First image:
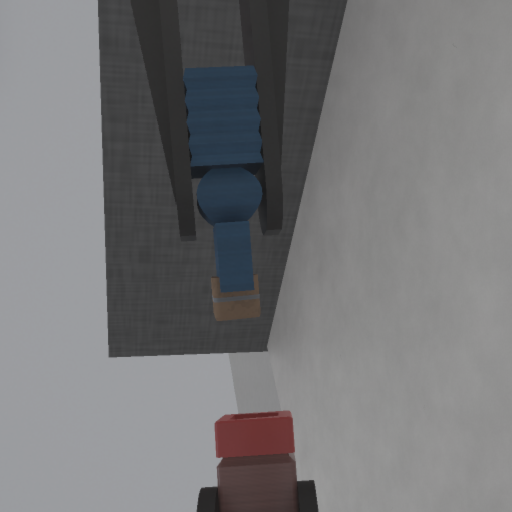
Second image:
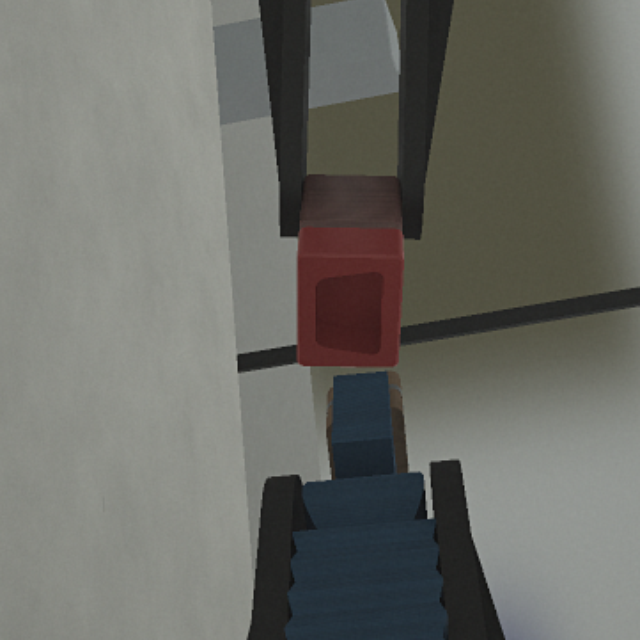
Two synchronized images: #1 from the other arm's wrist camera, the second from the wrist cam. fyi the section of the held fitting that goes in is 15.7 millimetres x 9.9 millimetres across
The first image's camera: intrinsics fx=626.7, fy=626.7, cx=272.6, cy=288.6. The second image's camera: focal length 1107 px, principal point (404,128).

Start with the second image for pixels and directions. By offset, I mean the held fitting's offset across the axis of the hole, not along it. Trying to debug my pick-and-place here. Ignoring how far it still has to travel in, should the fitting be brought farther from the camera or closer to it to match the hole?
Closer

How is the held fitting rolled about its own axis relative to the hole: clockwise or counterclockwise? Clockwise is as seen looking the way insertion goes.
counterclockwise

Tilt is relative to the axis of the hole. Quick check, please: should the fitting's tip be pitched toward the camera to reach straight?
Yes

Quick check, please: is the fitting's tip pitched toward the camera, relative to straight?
No

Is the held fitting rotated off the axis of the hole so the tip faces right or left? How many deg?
1° left
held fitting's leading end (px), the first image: (236,316)
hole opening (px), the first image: (255,415)
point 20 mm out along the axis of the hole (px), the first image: (249,323)
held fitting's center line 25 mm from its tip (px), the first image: (227,204)
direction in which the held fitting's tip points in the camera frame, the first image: [0.07, 1.00, 0.05]
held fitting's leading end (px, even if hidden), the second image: (367,421)
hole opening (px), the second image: (349,313)
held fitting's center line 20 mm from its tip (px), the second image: (370,519)
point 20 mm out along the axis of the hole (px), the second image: (347,408)
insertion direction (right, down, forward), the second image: [-0.03, -0.50, 0.87]
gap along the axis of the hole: 22 mm
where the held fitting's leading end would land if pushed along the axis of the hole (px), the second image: (367,317)
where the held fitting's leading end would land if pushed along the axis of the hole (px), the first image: (242,415)
